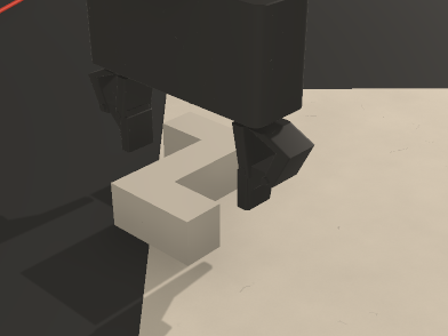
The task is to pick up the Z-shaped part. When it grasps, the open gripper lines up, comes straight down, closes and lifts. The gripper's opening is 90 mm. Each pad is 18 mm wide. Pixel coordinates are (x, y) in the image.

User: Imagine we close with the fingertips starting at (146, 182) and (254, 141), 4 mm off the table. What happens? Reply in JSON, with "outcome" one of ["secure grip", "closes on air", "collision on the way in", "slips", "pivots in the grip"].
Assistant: {"outcome": "secure grip"}
